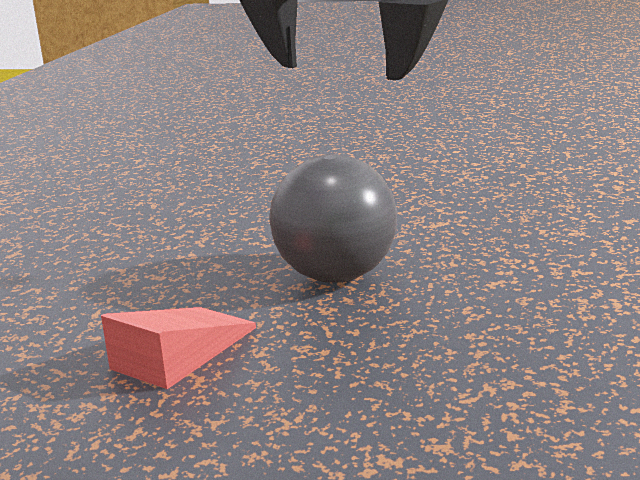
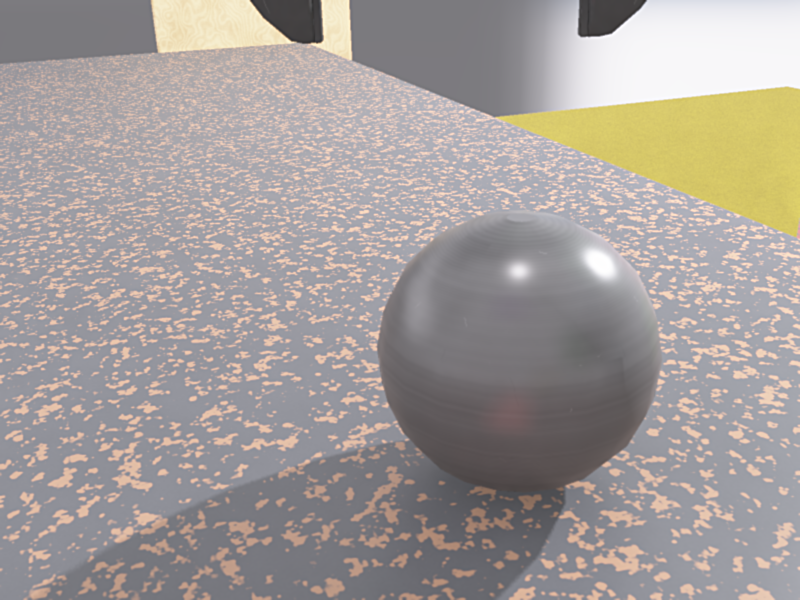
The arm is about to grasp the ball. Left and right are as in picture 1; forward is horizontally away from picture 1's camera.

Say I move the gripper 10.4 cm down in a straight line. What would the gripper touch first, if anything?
The ball
